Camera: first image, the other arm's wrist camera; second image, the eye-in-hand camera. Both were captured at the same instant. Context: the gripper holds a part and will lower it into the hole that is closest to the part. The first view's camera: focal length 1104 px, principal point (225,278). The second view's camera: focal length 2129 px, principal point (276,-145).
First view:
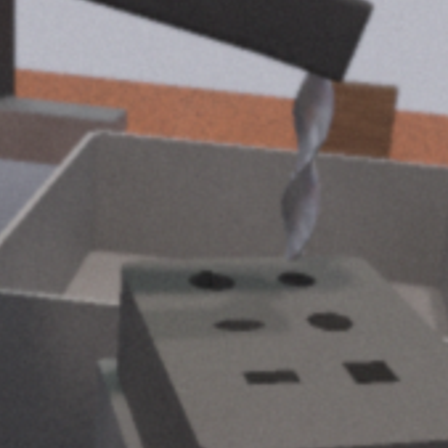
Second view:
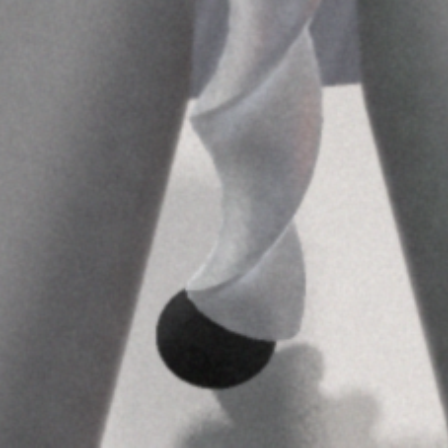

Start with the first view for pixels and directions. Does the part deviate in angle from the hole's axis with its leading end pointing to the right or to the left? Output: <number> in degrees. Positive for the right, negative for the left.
-1.1
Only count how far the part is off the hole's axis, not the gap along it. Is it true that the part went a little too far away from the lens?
No
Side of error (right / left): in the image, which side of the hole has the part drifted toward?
Left
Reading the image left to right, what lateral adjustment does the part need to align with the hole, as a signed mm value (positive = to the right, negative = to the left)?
+1.2 mm
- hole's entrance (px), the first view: (296,279)
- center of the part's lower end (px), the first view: (293,254)
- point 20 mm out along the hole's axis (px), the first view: (305,195)
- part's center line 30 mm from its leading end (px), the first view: (310,124)
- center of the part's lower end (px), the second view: (244,309)
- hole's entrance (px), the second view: (216,333)
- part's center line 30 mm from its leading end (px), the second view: (258,65)
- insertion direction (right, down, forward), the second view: [0.00, 0.65, 0.76]
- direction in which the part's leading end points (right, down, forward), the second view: [-0.04, 0.66, 0.75]
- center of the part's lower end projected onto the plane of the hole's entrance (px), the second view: (245,355)
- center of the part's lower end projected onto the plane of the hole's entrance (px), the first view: (290,283)
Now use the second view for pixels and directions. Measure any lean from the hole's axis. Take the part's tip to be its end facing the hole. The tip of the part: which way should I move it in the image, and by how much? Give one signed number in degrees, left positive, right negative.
-2.3°
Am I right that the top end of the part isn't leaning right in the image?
No
